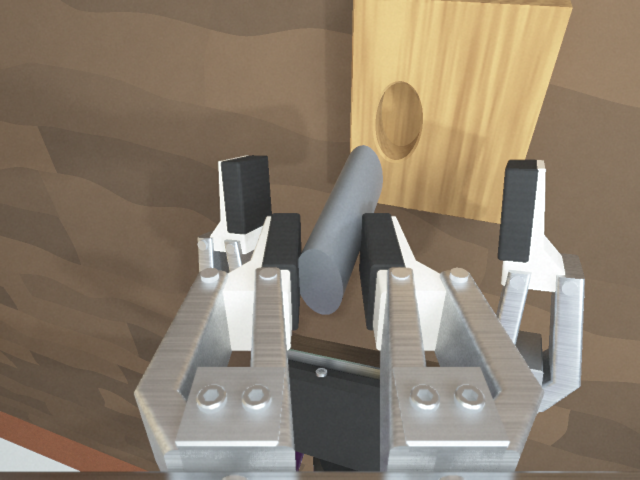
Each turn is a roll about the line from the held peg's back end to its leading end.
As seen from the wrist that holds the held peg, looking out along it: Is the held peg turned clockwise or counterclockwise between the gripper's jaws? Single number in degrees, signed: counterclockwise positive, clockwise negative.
3
